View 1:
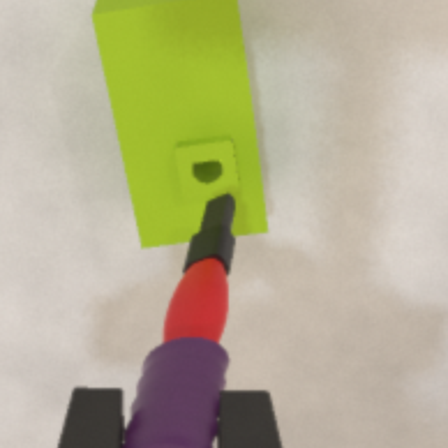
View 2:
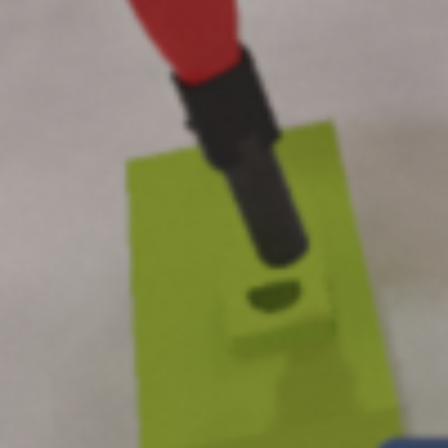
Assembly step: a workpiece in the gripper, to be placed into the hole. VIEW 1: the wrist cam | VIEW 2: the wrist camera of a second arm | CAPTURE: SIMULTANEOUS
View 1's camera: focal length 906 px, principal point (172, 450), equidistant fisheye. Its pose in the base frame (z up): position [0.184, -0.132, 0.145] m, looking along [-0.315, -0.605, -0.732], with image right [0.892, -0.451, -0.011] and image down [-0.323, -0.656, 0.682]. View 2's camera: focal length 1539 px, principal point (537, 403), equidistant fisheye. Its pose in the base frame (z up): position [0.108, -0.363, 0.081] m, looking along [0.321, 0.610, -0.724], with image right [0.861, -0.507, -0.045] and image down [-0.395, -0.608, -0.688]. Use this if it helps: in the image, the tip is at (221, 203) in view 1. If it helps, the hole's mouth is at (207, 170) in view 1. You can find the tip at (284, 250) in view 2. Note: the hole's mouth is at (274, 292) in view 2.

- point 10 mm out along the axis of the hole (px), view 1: (208, 188)
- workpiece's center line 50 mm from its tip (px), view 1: (192, 332)
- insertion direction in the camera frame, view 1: [0.01, -0.68, 0.73]
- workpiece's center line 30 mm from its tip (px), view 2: (207, 57)
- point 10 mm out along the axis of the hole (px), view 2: (262, 234)
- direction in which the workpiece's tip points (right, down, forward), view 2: [0.18, 0.65, 0.73]
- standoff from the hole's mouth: 10.0 mm
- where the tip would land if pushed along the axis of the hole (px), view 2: (296, 310)
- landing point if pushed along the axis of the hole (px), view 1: (220, 184)

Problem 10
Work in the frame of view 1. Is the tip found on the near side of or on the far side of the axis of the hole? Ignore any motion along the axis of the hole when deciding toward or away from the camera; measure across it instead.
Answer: far side

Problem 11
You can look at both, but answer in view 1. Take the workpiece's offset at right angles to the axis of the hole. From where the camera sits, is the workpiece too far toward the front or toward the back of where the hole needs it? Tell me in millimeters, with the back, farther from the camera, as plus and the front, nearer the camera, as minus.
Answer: +3.9 mm

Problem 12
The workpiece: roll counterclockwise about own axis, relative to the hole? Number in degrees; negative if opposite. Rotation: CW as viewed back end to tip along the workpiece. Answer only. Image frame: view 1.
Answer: 20

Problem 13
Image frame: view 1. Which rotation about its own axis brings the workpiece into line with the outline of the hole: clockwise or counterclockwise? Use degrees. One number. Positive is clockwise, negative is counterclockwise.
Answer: 20

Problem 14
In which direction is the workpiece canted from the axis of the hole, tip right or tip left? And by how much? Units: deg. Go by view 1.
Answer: right, 8°

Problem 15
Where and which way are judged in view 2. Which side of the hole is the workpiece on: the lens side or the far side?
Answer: the lens side

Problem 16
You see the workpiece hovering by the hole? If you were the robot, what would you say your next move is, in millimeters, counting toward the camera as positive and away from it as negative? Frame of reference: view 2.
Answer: -4.2 mm
